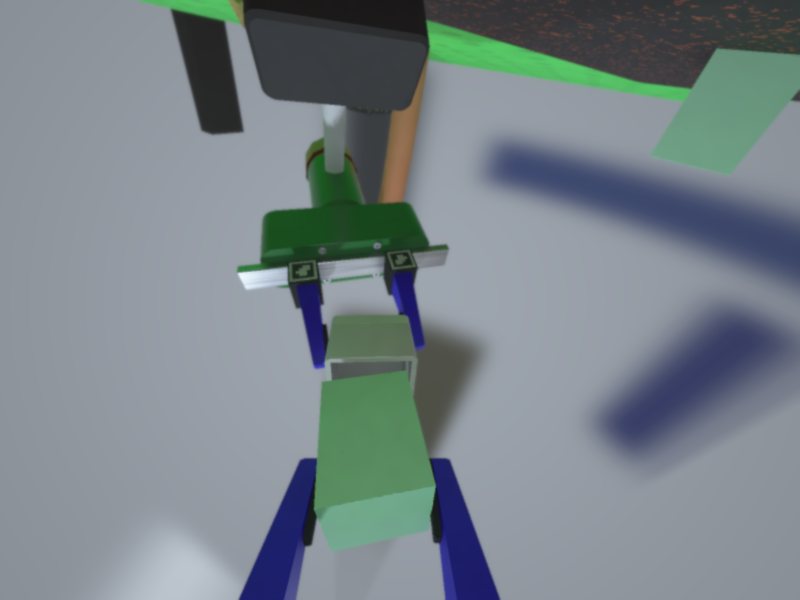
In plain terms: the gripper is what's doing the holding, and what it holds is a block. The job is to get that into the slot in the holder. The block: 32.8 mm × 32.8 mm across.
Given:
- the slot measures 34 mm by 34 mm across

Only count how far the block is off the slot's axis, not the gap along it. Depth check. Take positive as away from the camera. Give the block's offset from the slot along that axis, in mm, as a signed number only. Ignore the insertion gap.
-2

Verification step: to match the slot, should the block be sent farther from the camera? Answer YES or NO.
YES

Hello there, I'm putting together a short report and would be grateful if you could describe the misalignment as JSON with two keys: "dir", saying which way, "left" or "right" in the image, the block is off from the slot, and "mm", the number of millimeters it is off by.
{"dir": "left", "mm": 2}

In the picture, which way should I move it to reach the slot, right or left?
right

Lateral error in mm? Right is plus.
-2 mm

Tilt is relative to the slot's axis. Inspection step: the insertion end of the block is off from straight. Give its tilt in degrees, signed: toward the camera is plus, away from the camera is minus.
2.9°

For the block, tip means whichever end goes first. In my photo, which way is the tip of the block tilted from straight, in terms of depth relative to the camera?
Toward the camera

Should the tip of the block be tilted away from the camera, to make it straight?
Yes

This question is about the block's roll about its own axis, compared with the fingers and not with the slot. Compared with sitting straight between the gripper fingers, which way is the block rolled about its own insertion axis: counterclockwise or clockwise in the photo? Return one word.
counterclockwise

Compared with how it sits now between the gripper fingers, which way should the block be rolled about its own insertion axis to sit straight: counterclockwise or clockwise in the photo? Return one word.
clockwise

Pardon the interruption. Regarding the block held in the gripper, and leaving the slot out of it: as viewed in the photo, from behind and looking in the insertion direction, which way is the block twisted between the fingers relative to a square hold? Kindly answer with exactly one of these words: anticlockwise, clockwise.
anticlockwise

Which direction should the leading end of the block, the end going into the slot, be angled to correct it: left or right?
right

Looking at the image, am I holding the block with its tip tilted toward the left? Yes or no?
Yes

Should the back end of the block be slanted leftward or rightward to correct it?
It should be slanted leftward.

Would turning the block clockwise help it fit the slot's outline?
Yes.
